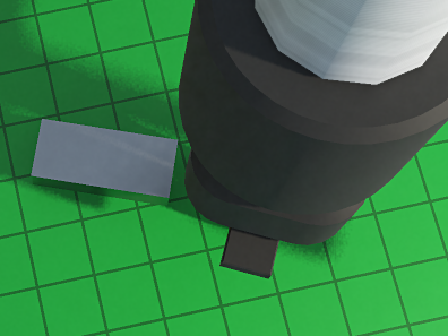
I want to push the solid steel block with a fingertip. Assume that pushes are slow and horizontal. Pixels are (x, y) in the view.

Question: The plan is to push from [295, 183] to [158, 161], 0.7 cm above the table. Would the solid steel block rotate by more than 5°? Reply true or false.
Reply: false
